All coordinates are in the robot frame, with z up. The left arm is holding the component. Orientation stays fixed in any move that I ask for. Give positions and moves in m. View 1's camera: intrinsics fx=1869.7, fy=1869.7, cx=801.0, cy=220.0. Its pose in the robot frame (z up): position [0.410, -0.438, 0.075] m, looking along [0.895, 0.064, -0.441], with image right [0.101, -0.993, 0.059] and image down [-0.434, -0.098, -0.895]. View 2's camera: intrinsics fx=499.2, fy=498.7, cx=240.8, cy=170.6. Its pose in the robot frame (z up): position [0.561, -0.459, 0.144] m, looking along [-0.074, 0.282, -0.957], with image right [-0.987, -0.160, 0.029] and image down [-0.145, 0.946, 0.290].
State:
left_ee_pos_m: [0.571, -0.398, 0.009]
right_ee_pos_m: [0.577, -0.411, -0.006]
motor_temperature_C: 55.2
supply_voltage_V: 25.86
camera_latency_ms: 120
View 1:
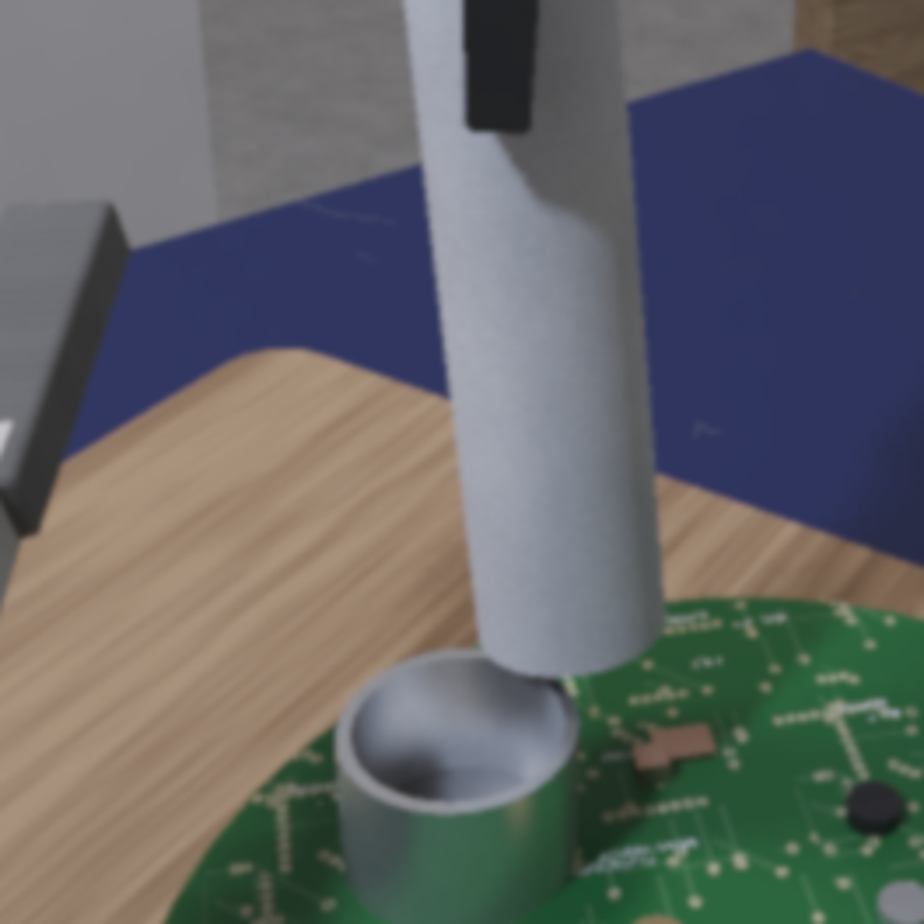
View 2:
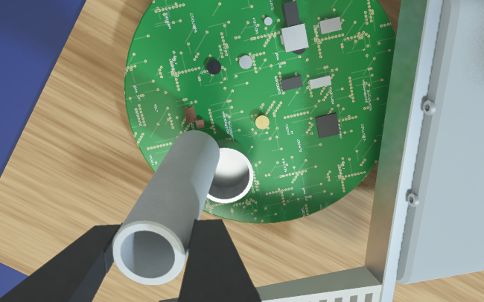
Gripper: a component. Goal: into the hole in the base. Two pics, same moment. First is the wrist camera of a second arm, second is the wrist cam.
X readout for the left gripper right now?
0.571 m
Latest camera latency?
120 ms
